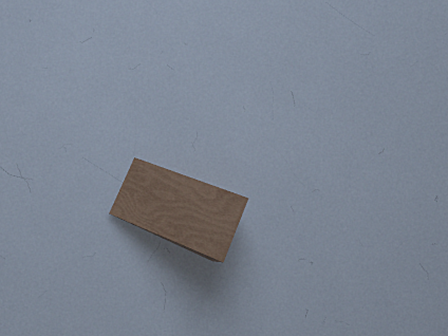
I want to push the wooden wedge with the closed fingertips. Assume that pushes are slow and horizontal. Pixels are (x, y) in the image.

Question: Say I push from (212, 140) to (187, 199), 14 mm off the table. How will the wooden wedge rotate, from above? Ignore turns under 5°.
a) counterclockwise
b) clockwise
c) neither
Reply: a
